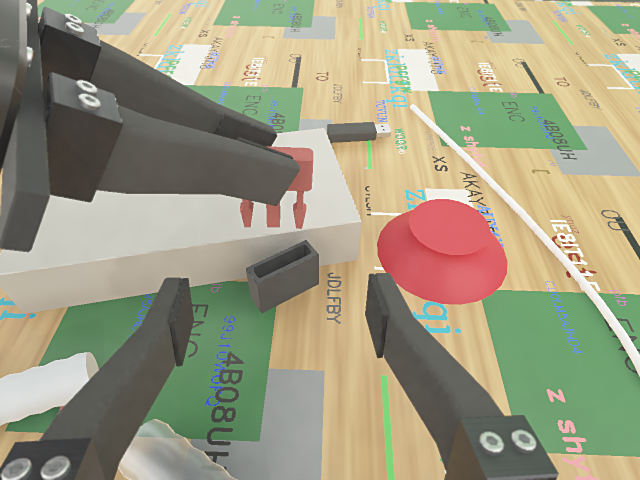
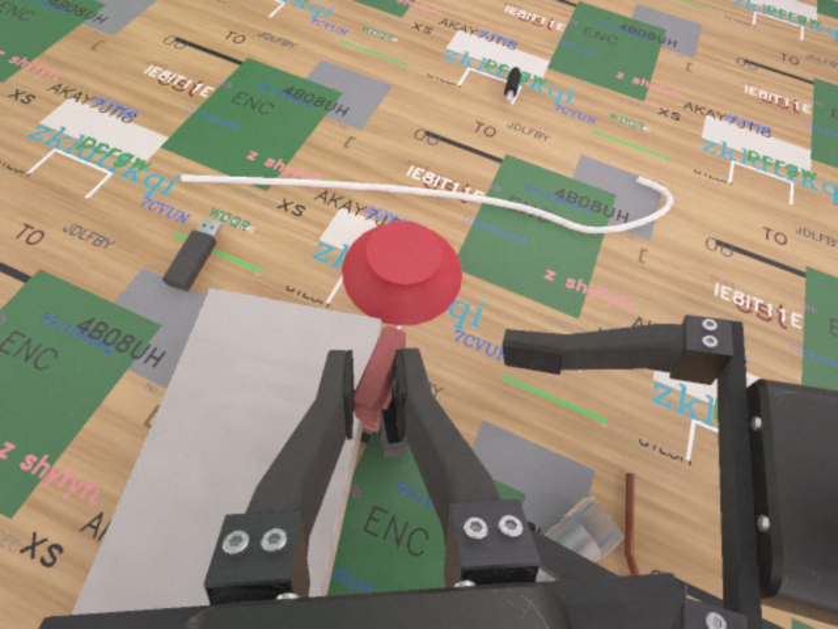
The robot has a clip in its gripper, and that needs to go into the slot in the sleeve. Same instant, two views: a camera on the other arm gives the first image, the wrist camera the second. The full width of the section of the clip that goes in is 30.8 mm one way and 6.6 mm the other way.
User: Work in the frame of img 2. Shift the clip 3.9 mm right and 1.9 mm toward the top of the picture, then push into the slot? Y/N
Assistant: No. Swing the clip's upper end 2 deg right and 4 deg toward the bottom of the picture, pivoting on its leading end. Roll it 32 deg counterclockwise, as seen from its upper end. Then make that move, and slide it straight in.

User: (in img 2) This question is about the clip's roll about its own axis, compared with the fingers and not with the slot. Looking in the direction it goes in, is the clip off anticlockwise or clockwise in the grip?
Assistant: clockwise

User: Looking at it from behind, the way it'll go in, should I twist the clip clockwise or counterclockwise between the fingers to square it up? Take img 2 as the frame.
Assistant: counterclockwise

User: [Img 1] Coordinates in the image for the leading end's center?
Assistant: (273, 223)

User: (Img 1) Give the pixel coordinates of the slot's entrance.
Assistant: (282, 260)

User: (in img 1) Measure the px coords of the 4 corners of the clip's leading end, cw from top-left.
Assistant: (245, 218), (302, 219), (302, 228), (244, 227)

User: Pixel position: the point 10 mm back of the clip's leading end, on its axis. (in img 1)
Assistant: (273, 207)

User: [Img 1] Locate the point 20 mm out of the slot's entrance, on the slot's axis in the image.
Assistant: (280, 233)

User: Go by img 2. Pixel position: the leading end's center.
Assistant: (382, 401)

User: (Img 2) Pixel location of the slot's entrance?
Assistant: (389, 410)

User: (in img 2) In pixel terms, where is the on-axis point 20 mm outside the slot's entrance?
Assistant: (391, 399)

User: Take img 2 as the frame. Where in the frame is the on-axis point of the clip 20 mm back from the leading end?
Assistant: (381, 385)

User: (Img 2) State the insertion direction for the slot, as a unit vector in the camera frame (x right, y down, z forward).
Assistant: [-0.07, 0.44, 0.89]

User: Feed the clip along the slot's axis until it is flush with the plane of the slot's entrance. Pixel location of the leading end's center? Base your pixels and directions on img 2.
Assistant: (381, 414)

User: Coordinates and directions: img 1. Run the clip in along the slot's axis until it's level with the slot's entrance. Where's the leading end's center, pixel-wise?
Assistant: (276, 256)
